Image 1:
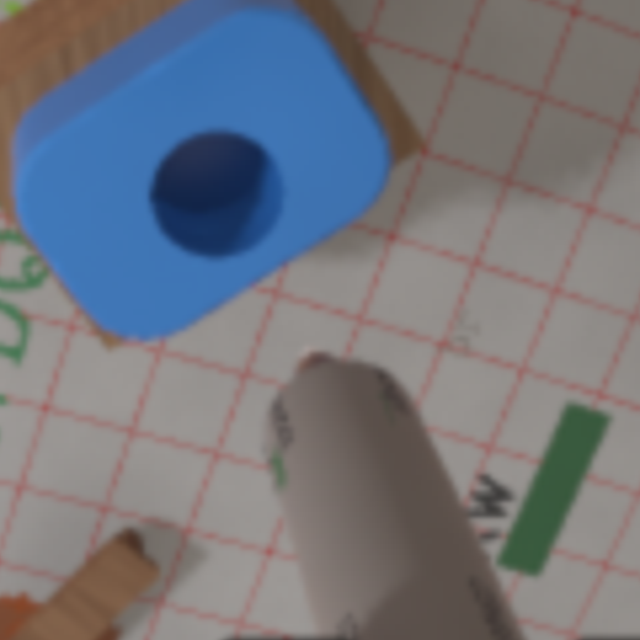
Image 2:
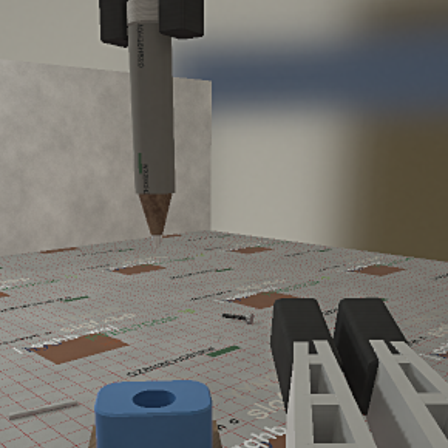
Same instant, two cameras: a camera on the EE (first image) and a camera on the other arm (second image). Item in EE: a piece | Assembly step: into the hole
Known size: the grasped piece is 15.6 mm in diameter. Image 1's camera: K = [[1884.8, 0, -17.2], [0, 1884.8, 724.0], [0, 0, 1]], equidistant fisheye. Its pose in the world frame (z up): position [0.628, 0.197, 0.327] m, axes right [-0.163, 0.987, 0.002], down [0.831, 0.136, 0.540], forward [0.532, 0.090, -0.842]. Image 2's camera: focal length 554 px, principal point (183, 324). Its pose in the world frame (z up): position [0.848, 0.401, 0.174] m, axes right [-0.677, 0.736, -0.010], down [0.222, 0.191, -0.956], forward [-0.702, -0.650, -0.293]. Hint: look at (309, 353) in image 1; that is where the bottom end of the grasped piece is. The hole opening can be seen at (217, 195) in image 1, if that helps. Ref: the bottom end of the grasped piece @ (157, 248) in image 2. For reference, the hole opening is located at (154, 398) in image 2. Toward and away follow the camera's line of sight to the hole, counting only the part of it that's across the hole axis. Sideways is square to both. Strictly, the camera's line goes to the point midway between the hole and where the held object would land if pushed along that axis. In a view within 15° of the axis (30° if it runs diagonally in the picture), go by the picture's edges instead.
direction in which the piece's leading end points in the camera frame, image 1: [0.01, -0.54, 0.84]
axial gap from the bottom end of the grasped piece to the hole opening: 64.9 mm
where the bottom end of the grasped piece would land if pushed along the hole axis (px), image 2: (160, 398)
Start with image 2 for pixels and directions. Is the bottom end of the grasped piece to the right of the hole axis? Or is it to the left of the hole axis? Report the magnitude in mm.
right, 3.0 mm
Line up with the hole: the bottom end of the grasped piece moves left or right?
left
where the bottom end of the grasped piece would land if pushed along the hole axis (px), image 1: (235, 184)
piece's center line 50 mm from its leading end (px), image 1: (393, 569)
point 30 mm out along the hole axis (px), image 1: (245, 263)
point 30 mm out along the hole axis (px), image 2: (152, 332)
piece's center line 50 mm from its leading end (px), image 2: (152, 113)
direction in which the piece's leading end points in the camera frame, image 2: [0.02, 0.96, 0.29]
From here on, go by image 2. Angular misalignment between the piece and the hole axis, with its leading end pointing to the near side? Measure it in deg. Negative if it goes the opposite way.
0
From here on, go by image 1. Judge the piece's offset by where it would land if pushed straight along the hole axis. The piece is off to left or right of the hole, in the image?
Right
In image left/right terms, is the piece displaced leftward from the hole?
No
